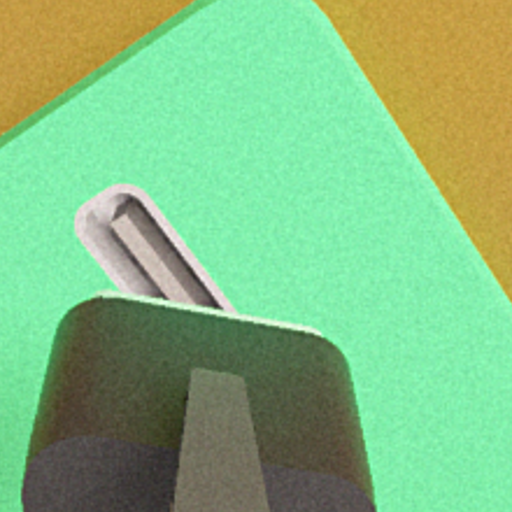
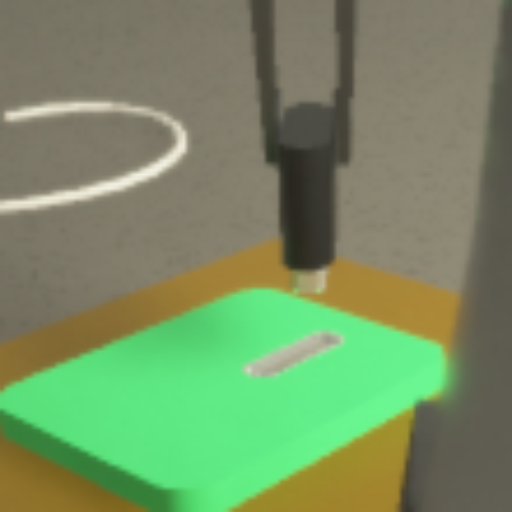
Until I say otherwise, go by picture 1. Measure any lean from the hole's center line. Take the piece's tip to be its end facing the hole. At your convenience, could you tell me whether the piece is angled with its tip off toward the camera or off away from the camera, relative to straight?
Away

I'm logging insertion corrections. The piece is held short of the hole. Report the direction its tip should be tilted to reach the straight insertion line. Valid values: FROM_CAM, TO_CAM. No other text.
TO_CAM

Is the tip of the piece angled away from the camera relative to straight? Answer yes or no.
yes

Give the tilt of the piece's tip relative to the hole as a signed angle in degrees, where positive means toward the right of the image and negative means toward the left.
-3.9°

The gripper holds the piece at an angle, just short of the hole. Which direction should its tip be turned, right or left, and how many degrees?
Right, 3.9 degrees

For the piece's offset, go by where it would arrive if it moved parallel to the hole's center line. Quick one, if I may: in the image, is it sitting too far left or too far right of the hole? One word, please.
right

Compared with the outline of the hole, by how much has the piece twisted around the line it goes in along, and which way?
Anticlockwise, 43.7°.

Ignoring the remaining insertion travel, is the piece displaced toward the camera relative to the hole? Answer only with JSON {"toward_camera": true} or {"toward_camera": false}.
{"toward_camera": true}
